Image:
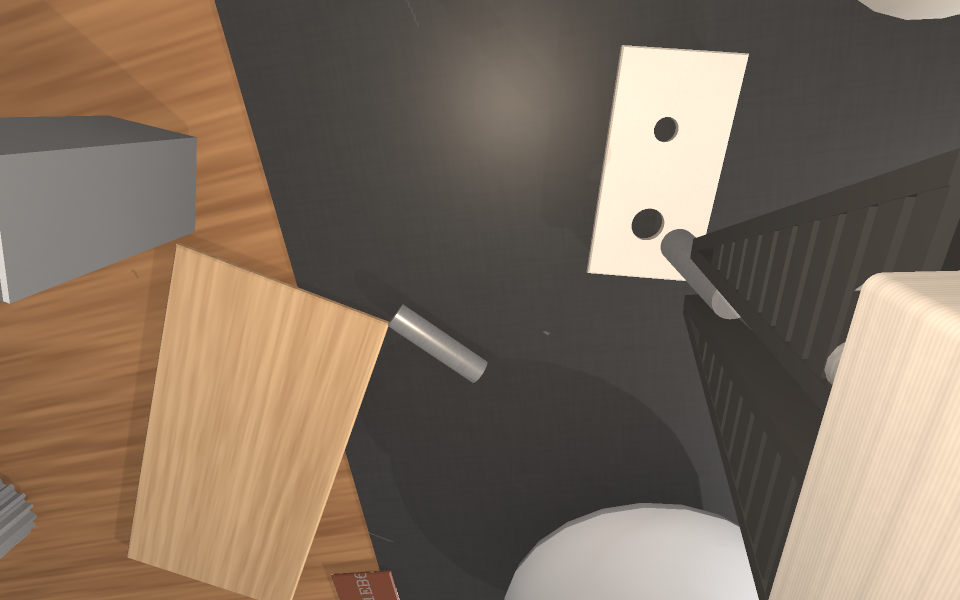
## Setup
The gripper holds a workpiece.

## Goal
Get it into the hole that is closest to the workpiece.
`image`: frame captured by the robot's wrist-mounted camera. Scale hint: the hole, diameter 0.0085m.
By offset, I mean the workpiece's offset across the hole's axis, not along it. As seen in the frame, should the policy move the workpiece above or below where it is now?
Above
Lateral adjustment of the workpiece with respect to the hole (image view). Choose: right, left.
Left
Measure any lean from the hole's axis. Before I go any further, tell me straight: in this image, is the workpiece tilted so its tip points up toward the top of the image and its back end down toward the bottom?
Yes
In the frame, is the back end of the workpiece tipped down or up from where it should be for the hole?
down
